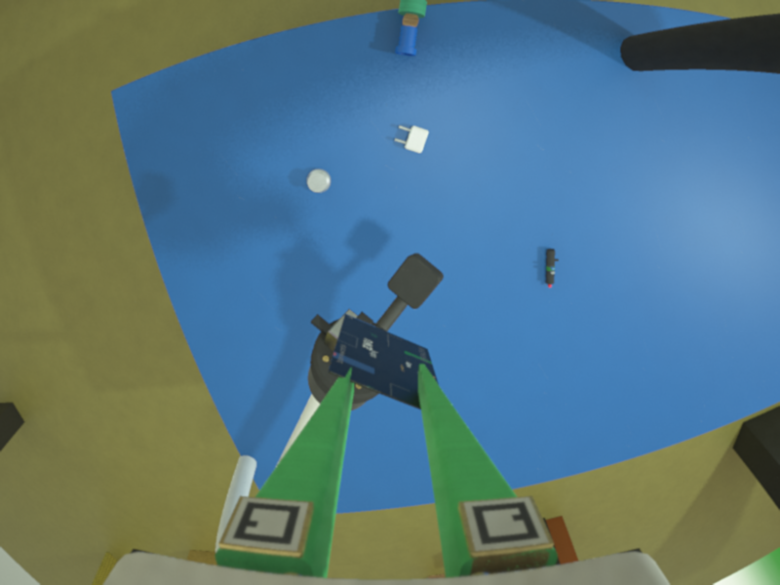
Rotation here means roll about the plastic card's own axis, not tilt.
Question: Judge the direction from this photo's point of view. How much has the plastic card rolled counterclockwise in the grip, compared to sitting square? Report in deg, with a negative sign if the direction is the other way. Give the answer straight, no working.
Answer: -24

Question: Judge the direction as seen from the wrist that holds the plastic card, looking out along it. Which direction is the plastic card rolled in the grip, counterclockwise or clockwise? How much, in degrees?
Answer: 24 degrees clockwise
